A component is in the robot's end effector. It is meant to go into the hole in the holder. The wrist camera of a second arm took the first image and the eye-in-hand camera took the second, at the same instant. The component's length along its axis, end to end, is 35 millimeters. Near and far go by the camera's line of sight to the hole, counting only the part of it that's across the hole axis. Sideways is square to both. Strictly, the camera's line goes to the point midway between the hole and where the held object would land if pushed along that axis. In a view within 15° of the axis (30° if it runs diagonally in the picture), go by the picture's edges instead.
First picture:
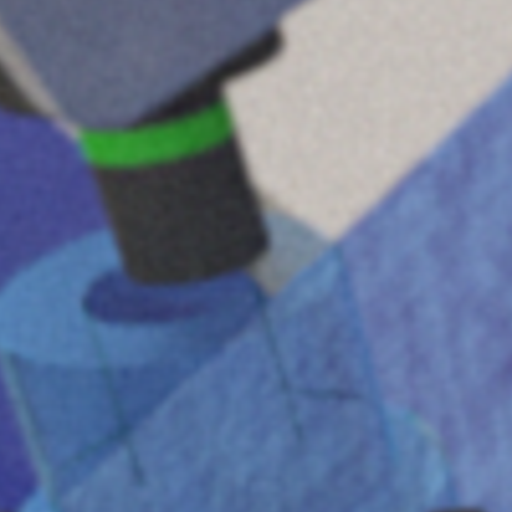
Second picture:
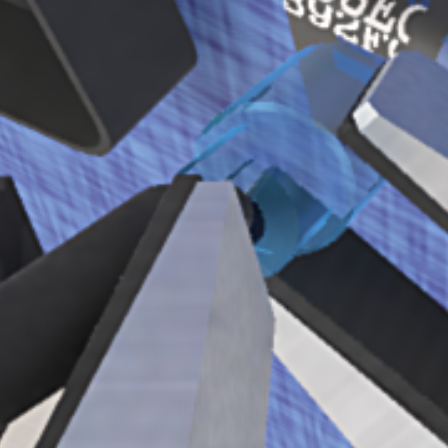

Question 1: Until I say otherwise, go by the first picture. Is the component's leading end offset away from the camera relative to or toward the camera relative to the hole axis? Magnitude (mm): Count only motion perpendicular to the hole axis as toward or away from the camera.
Away, 0.4 mm
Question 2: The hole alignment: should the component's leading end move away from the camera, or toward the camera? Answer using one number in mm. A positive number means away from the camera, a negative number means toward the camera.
-0.4
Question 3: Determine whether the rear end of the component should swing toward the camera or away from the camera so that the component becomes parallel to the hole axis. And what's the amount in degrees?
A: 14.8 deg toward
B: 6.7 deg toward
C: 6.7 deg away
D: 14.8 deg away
B
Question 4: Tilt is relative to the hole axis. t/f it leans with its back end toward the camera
false
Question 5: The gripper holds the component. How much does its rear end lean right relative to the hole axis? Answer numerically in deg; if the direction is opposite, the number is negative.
-0.6
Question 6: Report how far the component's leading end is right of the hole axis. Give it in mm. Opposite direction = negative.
1.1
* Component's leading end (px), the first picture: [200, 261]
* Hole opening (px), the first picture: [167, 285]
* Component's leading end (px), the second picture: [227, 207]
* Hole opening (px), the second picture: [231, 219]
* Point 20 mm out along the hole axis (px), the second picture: [101, 342]
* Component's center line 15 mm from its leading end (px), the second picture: [107, 286]
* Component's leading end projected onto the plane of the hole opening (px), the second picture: [229, 205]
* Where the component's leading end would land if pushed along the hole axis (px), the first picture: [203, 272]
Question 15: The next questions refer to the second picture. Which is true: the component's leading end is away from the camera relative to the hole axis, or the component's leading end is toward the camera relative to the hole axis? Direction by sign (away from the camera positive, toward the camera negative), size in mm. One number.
-0.8
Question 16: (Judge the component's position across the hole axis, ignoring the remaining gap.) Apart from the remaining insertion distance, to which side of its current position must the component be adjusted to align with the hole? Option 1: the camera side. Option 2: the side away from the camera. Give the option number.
2
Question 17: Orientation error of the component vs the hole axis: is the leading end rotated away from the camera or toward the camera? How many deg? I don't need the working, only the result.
Toward, 3.6 deg
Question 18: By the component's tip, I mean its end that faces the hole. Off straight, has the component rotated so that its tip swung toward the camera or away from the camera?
Toward the camera
